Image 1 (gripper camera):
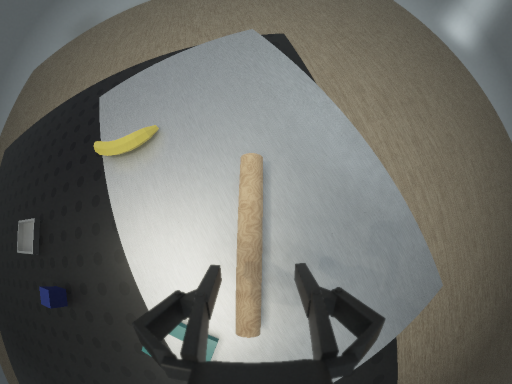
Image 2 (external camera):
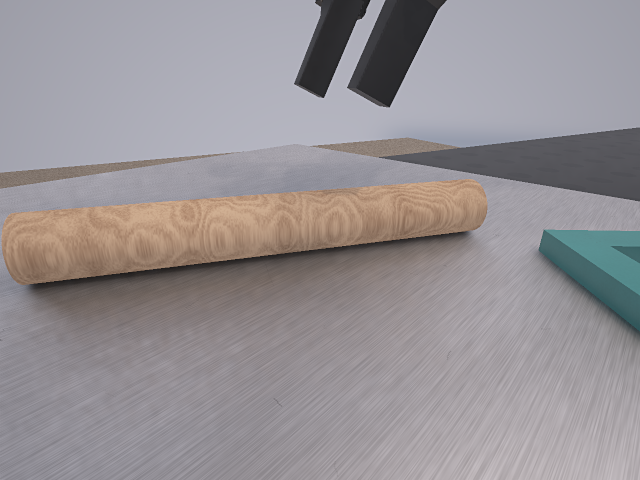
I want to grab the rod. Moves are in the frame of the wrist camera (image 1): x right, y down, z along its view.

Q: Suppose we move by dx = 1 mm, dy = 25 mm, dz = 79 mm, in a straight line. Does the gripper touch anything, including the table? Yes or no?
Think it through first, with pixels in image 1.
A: Path of the gripper's tip: (257, 273) to (257, 266)
Height above the table: 71 mm to -12 mm
After 68 mm, a finger hits the table at (225, 273).
Answer: Yes

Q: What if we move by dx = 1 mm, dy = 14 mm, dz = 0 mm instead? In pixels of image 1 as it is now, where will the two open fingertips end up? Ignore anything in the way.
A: (223, 288) and (295, 286)

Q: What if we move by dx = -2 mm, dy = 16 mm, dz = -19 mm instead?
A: (215, 300) and (294, 299)

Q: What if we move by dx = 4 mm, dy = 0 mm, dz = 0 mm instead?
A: (225, 273) and (298, 271)
